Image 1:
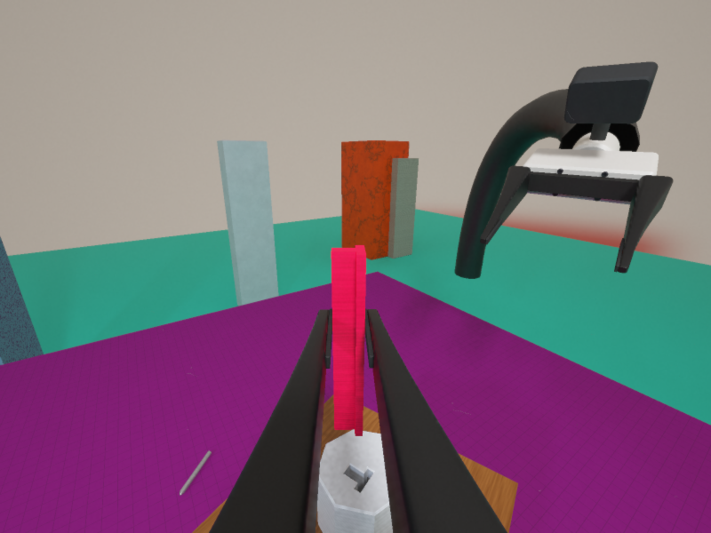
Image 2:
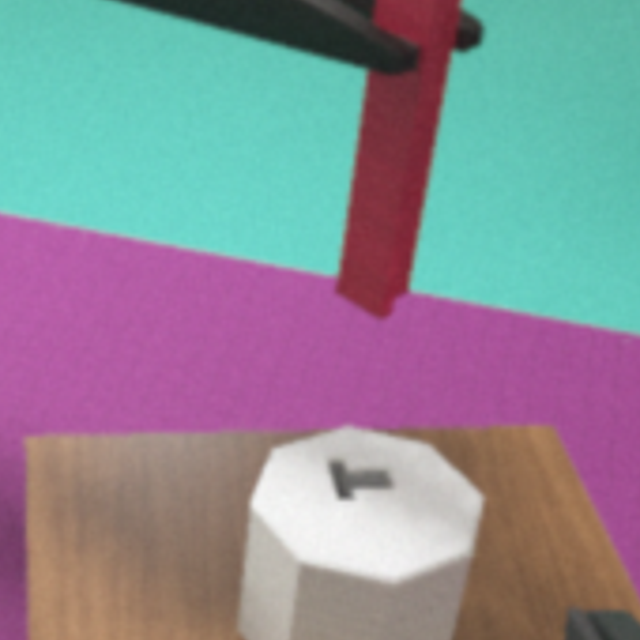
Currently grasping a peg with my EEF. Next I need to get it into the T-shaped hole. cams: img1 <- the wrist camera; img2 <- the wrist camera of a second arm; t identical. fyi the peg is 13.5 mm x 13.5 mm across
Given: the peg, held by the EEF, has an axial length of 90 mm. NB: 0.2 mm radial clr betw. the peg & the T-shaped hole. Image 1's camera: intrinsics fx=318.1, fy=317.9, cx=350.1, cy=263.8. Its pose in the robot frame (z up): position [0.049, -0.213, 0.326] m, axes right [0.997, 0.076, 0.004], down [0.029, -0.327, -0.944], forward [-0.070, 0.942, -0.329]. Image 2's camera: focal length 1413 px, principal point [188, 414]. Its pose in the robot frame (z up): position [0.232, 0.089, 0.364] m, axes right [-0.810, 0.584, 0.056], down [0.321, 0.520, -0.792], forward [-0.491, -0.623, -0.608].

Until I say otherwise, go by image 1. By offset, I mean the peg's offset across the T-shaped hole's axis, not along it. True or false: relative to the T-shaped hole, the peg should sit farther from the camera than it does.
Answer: True
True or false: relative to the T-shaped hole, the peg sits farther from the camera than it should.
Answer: False
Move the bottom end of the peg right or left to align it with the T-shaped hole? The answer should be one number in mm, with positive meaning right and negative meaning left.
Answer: 4.7
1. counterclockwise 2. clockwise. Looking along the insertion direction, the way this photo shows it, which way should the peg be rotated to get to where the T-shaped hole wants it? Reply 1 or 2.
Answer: 2
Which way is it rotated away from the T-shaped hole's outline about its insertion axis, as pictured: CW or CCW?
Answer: CCW
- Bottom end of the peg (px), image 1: [348, 424]
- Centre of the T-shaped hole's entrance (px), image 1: [356, 474]
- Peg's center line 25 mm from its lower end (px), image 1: [348, 382]
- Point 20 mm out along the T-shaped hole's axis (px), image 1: [357, 447]
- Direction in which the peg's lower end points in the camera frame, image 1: [0.00, 0.94, 0.33]
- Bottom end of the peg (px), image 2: [378, 296]
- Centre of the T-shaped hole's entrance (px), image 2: [362, 478]
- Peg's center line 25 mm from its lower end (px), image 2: [395, 194]
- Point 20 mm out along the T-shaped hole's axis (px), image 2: [373, 409]
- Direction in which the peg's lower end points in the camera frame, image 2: [-0.06, 0.79, 0.61]
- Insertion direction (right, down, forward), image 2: [-0.06, 0.79, 0.61]
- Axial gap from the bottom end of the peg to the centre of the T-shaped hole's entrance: 43.9 mm
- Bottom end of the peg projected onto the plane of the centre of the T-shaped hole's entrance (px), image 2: [352, 453]
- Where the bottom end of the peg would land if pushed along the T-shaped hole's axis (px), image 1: [348, 488]
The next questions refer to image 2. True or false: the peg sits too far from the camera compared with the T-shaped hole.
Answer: True
